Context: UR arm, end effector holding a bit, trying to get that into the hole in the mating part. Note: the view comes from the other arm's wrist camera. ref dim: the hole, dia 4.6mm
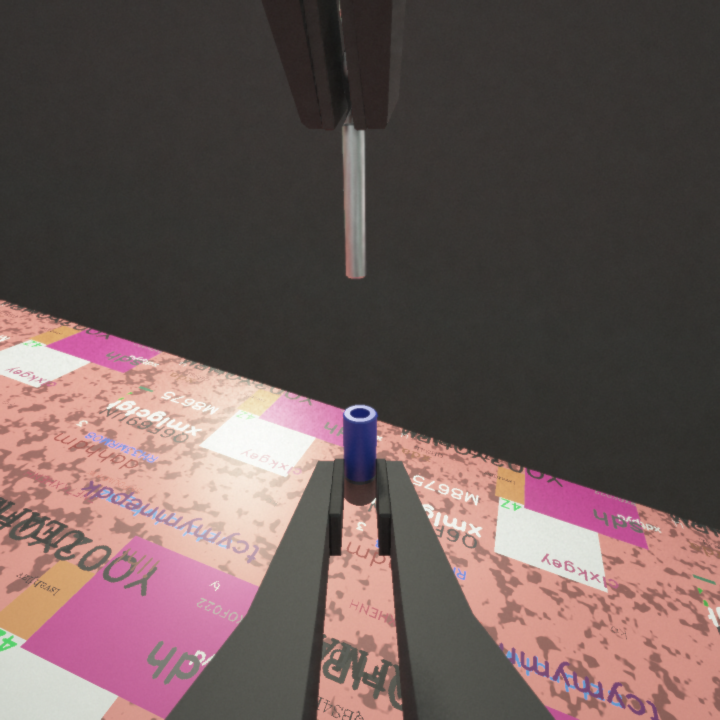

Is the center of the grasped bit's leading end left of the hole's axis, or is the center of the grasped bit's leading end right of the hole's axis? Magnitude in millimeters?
0.7 mm left
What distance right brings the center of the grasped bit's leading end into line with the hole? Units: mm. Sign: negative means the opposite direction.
0.7
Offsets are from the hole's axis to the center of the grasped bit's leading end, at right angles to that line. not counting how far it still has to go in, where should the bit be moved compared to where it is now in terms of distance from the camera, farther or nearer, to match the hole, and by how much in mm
farther, 1.1 mm
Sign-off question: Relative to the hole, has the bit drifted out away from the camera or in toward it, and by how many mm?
In toward the camera, 1.1 mm
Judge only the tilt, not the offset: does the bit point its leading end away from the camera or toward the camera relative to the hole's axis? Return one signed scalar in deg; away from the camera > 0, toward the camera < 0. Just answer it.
-5
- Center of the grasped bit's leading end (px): (356, 276)
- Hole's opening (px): (359, 413)
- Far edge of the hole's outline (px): (359, 407)
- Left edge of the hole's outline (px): (349, 413)
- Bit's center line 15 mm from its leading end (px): (354, 195)
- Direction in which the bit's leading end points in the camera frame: [0.02, 0.94, 0.35]
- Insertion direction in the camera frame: [0.00, 0.90, 0.43]
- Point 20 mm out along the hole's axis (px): (359, 329)
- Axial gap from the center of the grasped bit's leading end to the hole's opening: 31.5 mm
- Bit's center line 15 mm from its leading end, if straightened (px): (355, 196)
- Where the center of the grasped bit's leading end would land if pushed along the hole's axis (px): (356, 415)
